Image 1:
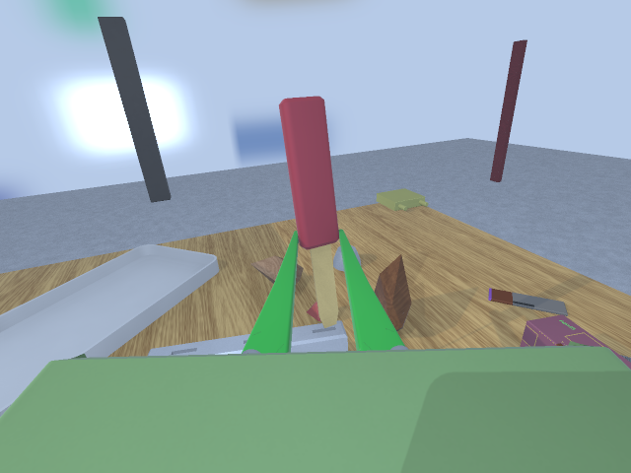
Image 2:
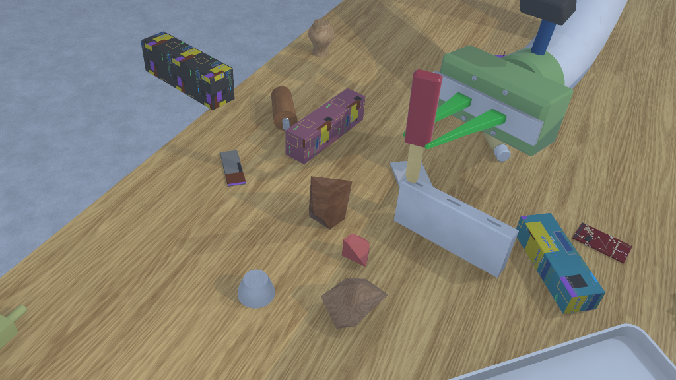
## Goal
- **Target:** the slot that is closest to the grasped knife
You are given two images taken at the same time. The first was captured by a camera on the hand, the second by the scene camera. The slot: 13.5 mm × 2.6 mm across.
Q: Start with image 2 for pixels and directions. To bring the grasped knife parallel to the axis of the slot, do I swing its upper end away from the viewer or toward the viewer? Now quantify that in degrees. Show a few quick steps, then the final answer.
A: Bottom at x=411, y=182
50 mm back along its center line: x=417, y=143
If it were straight, that would be at x=419, y=137
The difference has a component of 5.3 px toward the viewer
At about 0.69 px/mm, that's 5.3 / 0.69 = 7.7 mm
Its upper end leans asin(7.7 / 50) = 9° that way, so its bottom points away from the viewer
So: away, 9 deg

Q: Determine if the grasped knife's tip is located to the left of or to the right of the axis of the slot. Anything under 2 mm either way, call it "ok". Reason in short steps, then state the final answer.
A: Bottom at x=411, y=182, slot at x=416, y=183
Gap along the axis ≈ 0.2 mm
Pushed straight in, it lands at x=411, y=182
Its miss has a component of 5.3 px to the left
Scale that way ≈ 1.11 px/mm
Offset = 5.3 / 1.11 = 4.8 mm
So: left

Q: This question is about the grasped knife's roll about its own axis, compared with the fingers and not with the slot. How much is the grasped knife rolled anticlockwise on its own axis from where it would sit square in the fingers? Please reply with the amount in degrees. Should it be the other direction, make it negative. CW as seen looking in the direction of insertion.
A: +24

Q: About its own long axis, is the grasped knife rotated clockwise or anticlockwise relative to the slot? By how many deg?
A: anticlockwise, 17 deg

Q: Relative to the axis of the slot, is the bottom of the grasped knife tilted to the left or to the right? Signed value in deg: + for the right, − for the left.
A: +1
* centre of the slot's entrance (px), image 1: x=324, y=329
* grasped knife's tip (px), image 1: x=330, y=326
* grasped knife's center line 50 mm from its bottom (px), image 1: x=320, y=244
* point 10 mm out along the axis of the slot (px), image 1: x=323, y=315
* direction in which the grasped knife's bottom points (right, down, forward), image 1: [0.13, 0.95, 0.28]
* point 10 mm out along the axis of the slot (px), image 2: x=418, y=174
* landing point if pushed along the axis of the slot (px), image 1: x=330, y=326
